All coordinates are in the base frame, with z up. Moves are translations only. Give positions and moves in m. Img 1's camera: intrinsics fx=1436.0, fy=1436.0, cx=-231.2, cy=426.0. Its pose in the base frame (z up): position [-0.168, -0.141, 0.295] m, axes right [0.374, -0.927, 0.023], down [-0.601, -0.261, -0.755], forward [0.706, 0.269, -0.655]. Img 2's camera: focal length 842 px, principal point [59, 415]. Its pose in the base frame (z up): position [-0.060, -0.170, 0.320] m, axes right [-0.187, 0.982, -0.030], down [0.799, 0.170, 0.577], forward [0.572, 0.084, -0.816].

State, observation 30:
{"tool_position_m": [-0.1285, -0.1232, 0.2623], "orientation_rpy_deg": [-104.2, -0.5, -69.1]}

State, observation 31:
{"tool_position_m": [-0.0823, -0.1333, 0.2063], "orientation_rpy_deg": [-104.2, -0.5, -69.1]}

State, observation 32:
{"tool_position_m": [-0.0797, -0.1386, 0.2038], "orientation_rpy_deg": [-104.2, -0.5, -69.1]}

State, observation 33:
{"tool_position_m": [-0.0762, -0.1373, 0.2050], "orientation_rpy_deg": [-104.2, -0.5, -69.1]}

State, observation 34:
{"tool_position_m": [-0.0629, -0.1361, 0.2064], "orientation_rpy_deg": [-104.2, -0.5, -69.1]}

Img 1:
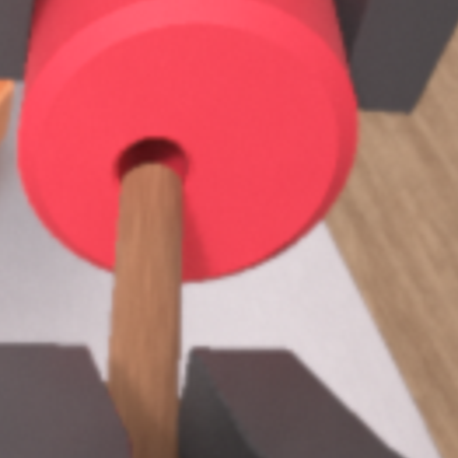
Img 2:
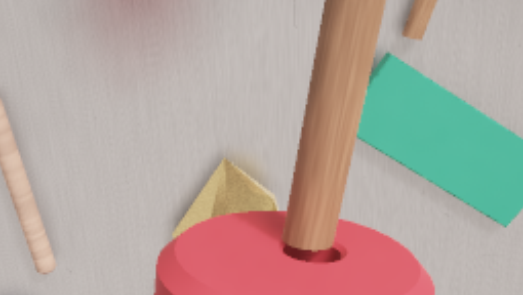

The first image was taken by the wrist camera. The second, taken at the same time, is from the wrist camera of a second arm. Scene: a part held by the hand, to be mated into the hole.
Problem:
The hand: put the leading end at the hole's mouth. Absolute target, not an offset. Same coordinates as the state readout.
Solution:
[-0.0627, -0.1357, 0.2087]

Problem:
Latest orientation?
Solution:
[-104.2, -0.5, -69.1]

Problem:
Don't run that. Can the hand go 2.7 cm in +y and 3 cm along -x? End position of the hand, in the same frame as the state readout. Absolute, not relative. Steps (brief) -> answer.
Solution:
Now at [-0.0629, -0.1361, 0.2064]
Move by [-0.0300, 0.0270, 0.0000]
x: -0.0629 - 0.0300 = -0.0929
y: -0.1361 + 0.0270 = -0.1091
z: 0.2064 + 0.0000 = 0.2064
Answer: [-0.0929, -0.1091, 0.2064]

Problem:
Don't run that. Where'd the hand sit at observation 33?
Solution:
[-0.0762, -0.1373, 0.2050]
